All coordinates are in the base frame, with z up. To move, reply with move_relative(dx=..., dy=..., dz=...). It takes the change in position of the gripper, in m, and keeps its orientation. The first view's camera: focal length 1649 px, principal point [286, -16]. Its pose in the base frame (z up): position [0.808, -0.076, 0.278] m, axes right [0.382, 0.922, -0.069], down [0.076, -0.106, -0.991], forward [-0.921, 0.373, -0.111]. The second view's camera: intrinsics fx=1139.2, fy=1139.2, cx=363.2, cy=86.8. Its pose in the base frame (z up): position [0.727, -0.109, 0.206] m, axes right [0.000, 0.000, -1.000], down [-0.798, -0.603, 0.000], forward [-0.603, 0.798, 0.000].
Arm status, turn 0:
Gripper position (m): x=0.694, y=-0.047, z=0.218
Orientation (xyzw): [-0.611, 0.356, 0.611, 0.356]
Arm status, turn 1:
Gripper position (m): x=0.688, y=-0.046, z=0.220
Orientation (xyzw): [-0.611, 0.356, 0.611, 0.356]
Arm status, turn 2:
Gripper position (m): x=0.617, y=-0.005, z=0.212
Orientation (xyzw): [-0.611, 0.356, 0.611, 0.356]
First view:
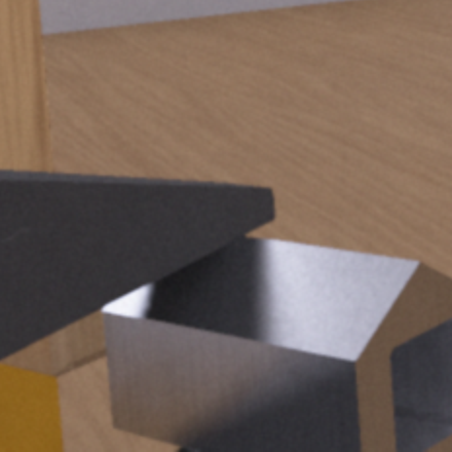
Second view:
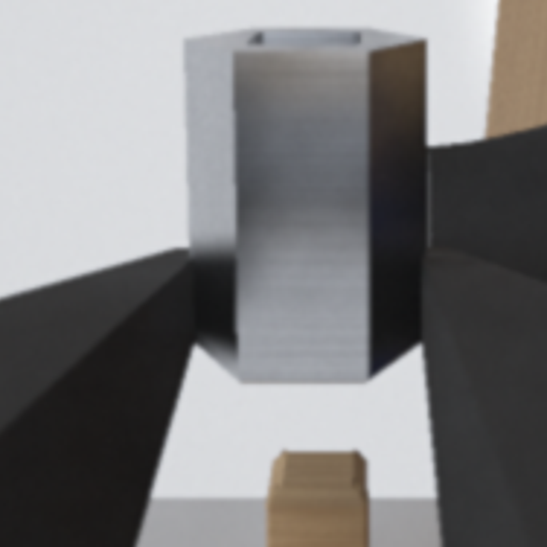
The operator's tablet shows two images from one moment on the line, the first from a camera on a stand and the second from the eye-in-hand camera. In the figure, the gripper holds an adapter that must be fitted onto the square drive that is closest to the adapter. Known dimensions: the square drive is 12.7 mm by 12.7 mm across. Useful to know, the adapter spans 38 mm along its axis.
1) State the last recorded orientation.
[-0.611, 0.356, 0.611, 0.356]
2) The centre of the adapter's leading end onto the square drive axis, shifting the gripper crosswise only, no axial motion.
move_relative(dx=-0.001, dy=0.002, dz=-0.001)
